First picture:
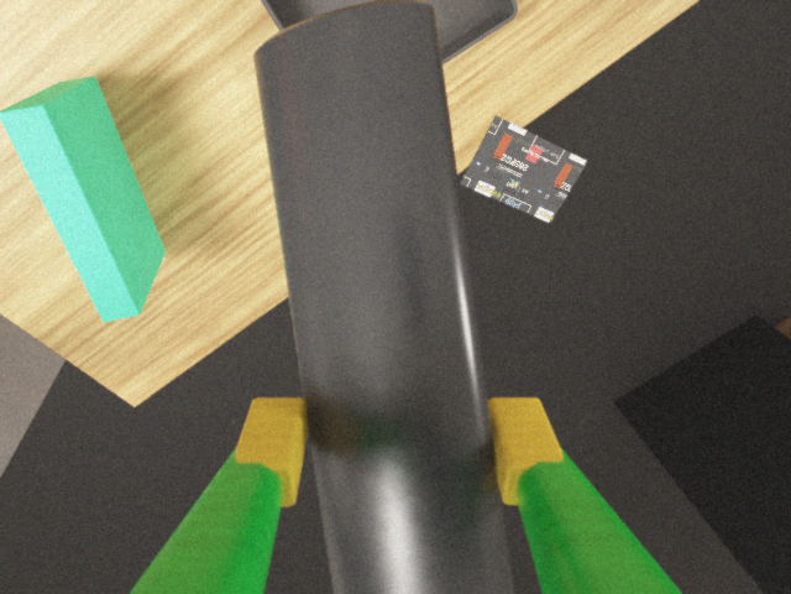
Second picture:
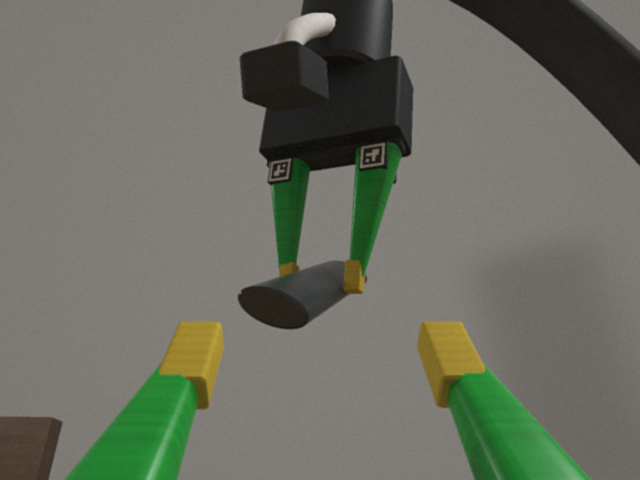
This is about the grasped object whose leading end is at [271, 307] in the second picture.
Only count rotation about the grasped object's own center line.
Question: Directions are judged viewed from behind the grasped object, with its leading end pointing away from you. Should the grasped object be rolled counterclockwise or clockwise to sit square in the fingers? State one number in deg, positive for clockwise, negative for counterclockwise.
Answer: 20
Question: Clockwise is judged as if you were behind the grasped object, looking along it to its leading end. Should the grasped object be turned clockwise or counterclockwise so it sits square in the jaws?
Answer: Clockwise
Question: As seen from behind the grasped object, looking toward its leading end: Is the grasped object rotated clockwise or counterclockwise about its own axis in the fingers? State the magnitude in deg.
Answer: 20° counterclockwise
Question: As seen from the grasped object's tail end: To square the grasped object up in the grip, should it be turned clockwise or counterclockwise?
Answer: Clockwise
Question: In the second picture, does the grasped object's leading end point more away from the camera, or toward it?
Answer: Toward
